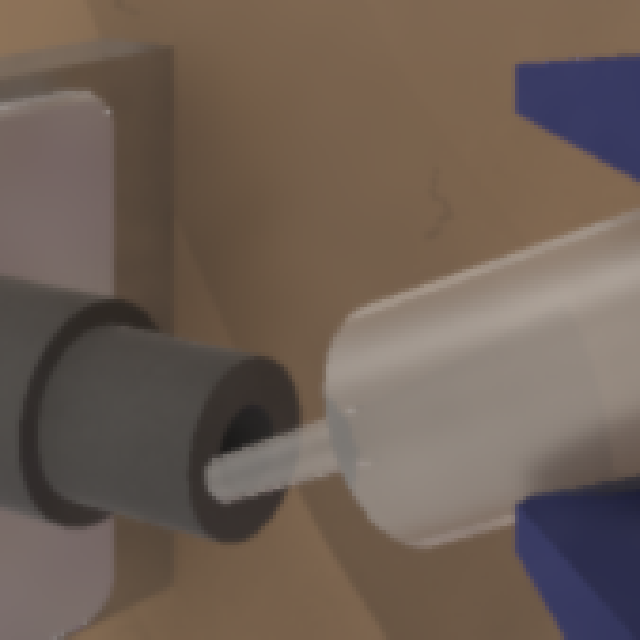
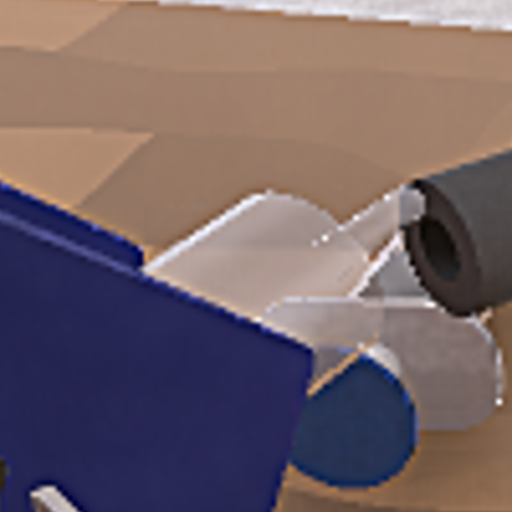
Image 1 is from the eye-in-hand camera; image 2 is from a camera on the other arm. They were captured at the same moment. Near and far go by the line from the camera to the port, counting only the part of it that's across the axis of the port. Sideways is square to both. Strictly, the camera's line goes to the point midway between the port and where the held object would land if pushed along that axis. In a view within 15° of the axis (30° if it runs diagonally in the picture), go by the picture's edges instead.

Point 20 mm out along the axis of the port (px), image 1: [469, 504]
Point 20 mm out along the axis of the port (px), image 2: [251, 314]
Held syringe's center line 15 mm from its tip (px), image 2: [317, 268]
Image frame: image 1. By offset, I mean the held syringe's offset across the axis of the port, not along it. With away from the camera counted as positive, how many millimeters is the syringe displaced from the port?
-4.8 mm
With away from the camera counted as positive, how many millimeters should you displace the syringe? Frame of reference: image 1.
4.8 mm
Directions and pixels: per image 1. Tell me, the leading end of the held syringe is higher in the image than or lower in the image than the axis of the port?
Lower
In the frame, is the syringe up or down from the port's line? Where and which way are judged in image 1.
It's down from the line in the frame.
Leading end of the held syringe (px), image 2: [411, 200]
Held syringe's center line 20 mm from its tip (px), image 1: [434, 412]
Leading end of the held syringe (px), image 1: [220, 480]
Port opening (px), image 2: [439, 249]
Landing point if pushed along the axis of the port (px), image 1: [200, 475]
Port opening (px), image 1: [246, 449]
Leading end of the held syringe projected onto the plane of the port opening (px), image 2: [428, 195]
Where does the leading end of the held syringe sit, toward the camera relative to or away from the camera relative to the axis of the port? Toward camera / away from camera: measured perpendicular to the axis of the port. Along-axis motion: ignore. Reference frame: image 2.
Toward
